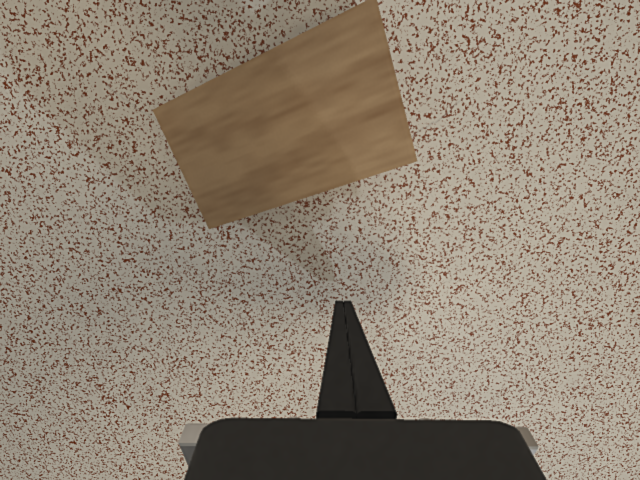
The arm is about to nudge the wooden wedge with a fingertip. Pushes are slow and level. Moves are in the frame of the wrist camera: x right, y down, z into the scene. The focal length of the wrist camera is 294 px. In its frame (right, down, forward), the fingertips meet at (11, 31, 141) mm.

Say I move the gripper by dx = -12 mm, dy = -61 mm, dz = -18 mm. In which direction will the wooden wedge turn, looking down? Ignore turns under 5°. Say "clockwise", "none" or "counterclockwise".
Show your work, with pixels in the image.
The push goes from (342, 305) to (316, 170).
In the image, it goes mostly up.
The center of mass is at (306, 124).
The push's line passes through the center of mass.
Pushing up, through the center of mass, slides it with almost no turn.
Answer: none
